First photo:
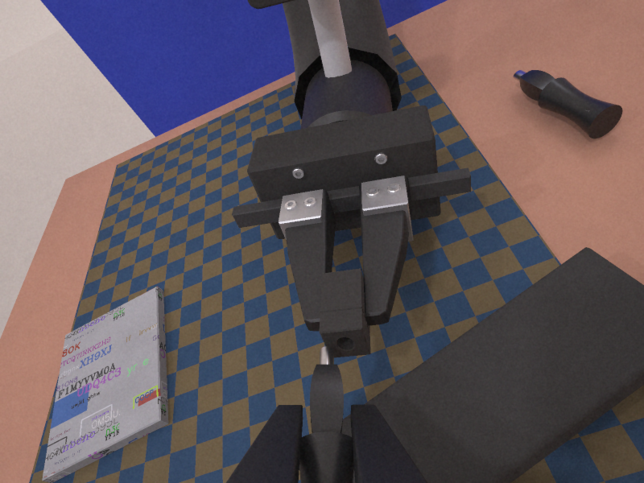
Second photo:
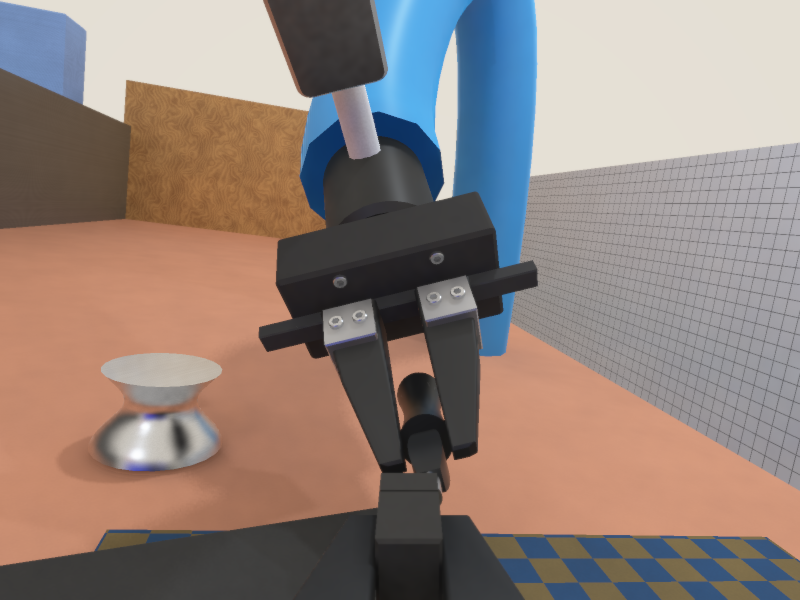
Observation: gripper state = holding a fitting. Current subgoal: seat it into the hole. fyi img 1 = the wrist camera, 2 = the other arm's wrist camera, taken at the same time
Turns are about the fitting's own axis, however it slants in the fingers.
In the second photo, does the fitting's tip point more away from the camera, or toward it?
Toward

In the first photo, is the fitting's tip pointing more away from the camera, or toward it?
Away
